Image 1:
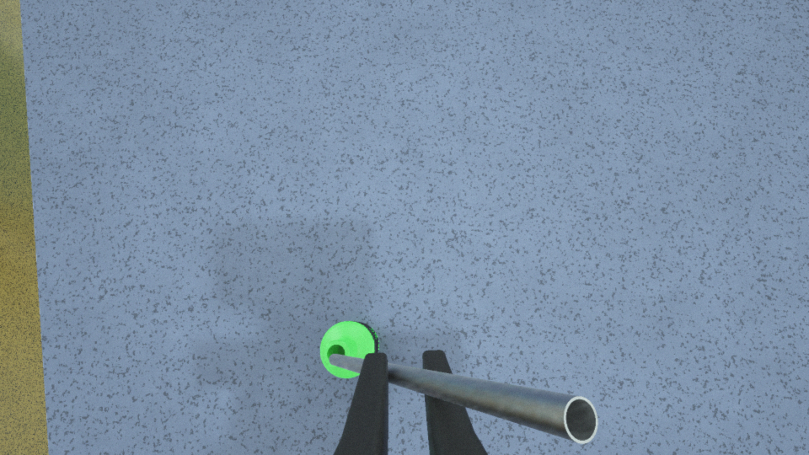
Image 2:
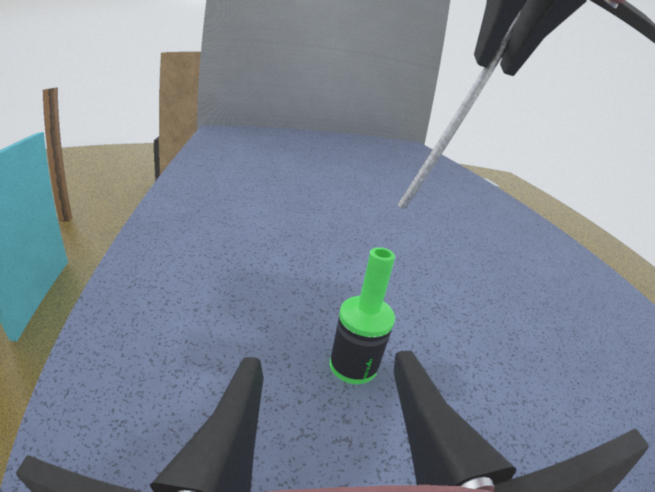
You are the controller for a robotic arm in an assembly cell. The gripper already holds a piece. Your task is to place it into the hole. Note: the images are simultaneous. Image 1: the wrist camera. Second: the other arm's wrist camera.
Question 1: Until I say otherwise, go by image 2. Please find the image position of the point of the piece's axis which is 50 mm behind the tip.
(466, 105)
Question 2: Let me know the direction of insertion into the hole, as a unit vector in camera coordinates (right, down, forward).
[-0.13, 0.87, 0.48]
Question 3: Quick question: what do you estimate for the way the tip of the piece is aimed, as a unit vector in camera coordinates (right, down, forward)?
[-0.47, 0.77, 0.43]
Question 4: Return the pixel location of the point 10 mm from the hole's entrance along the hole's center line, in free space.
(387, 233)
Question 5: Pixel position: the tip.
(401, 206)
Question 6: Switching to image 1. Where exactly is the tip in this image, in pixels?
(334, 359)
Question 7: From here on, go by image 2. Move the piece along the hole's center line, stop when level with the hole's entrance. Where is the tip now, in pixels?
(390, 255)
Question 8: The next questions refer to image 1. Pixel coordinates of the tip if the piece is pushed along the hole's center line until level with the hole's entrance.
(343, 354)
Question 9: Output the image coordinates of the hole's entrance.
(336, 353)
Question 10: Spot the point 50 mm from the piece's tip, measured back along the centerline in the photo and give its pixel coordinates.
(371, 368)
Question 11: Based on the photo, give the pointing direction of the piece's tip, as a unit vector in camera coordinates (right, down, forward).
[-0.35, 0.27, 0.89]
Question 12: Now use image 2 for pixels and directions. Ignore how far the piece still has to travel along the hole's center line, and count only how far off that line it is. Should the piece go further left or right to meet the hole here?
left
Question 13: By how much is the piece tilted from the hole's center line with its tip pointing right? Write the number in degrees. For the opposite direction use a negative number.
-20
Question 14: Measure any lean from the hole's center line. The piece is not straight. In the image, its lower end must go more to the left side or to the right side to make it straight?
right
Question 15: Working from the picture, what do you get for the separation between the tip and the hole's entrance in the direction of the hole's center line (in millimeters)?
23.6 mm
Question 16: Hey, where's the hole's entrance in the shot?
(382, 253)
